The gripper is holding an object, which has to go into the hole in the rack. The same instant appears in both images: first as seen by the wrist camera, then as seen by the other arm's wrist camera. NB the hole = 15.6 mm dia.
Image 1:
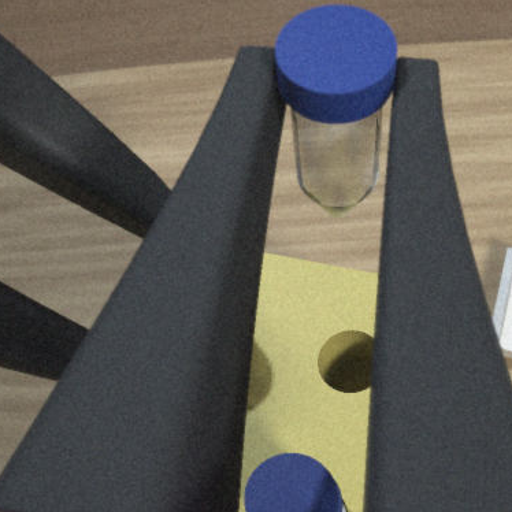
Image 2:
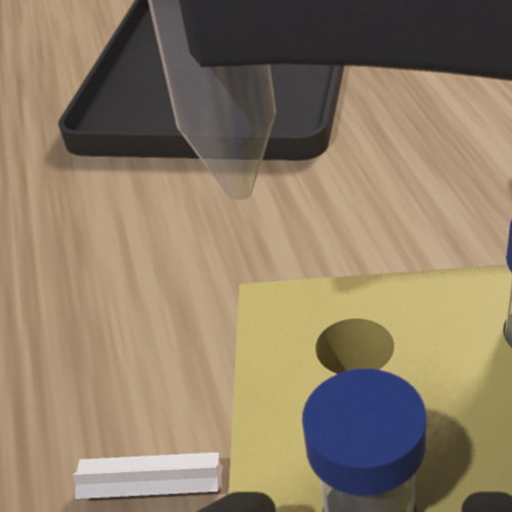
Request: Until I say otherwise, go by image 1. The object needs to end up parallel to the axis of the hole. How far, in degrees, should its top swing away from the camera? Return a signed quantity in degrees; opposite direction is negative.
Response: 2
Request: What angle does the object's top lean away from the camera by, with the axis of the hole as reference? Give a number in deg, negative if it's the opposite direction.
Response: -2
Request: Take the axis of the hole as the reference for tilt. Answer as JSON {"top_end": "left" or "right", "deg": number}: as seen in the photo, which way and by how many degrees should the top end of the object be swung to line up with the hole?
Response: {"top_end": "left", "deg": 5}
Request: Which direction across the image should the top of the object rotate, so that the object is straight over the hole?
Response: Left
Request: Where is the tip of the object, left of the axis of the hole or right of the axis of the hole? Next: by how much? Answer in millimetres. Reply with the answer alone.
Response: right, 5.6 mm
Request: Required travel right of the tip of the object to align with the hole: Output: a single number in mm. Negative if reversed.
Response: -5.6
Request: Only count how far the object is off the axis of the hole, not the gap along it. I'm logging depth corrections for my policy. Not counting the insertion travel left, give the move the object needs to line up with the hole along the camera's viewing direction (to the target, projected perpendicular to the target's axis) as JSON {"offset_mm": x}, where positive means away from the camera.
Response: {"offset_mm": -16.0}
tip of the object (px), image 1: (338, 209)
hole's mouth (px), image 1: (350, 361)
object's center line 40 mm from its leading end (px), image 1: (336, 73)
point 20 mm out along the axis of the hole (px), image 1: (340, 329)
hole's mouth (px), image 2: (354, 346)
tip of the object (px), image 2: (240, 194)
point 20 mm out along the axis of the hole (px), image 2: (350, 270)
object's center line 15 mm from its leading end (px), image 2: (224, 106)
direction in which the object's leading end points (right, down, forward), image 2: [0.06, 0.76, 0.64]
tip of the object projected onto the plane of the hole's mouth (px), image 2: (269, 362)
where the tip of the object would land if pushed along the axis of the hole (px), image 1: (357, 295)
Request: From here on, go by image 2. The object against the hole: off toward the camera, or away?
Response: toward the camera
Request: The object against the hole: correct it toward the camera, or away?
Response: away
